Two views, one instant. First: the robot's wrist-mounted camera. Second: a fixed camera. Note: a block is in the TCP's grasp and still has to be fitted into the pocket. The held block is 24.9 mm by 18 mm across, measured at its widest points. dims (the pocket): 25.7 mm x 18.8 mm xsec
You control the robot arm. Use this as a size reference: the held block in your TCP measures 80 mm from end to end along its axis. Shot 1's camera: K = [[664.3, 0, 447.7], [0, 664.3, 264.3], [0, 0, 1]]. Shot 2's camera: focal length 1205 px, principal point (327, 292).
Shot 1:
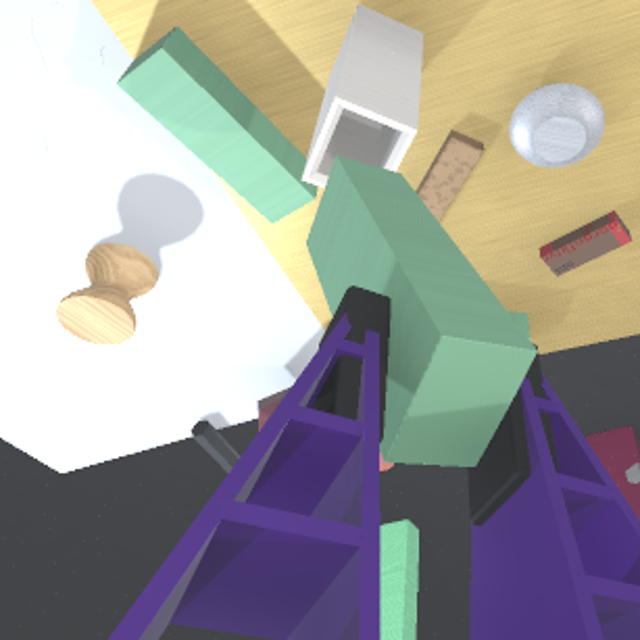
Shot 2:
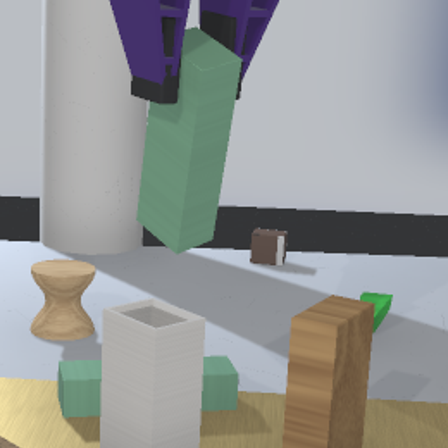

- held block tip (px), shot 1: (353, 208)
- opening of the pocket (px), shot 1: (357, 155)
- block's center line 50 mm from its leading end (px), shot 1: (407, 308)
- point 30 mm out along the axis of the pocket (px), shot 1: (346, 218)
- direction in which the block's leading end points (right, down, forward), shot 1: [-0.33, -0.47, 0.82]
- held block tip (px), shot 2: (174, 230)
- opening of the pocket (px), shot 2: (154, 313)
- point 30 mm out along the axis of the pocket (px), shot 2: (156, 241)
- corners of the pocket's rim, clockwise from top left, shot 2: (115, 309), (151, 301), (193, 317), (156, 325)
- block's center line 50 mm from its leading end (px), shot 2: (189, 121)
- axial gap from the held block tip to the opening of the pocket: 36.4 mm
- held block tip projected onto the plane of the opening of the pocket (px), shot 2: (170, 318)
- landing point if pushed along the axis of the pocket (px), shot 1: (366, 131)
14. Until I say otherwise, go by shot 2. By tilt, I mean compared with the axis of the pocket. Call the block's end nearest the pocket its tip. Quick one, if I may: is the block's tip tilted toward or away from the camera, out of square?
Away
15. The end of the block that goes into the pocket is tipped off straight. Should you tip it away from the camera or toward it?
toward
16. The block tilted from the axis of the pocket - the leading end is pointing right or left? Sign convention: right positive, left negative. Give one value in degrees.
-4
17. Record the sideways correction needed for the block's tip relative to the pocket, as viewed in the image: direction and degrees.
Right, 4°
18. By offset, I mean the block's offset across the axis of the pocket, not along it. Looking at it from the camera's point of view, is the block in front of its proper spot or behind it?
front
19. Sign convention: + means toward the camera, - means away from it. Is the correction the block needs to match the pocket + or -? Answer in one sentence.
The correction is -.
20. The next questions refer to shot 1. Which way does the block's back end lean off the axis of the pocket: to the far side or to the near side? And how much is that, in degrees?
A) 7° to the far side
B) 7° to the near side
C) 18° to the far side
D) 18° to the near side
D
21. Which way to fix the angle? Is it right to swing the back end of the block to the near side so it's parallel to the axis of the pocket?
no
